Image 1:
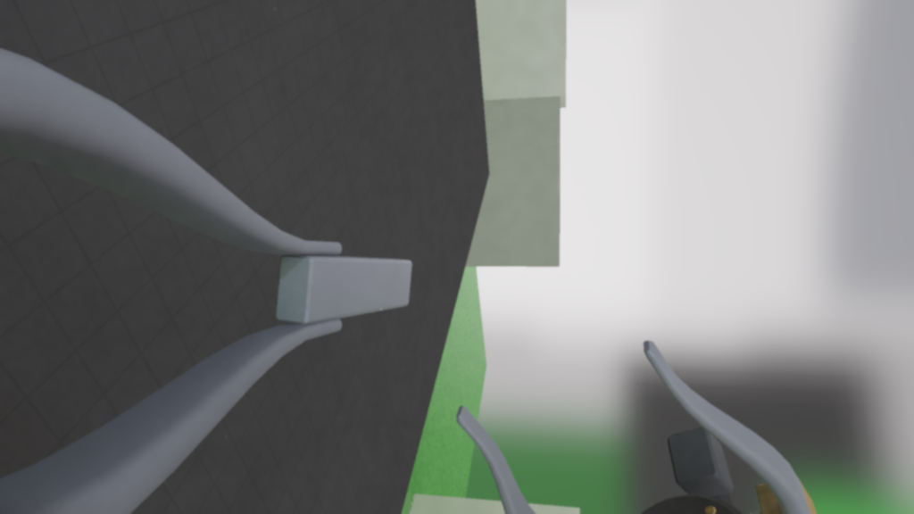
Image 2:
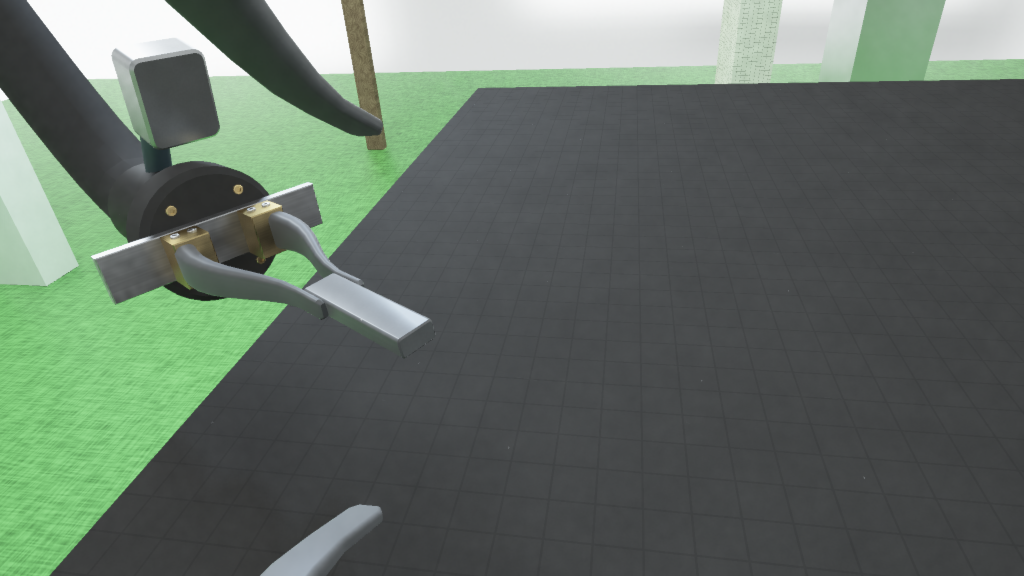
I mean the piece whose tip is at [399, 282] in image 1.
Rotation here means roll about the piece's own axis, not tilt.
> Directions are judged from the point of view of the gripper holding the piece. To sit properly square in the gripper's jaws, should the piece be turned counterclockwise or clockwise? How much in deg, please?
5° counterclockwise
